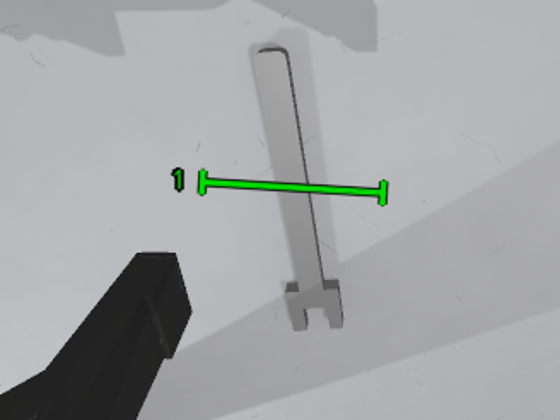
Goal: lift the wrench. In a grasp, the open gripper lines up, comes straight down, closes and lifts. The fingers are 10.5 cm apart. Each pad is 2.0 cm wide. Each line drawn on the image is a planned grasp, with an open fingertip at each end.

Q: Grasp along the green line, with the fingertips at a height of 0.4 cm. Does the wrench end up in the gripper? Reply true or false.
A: true
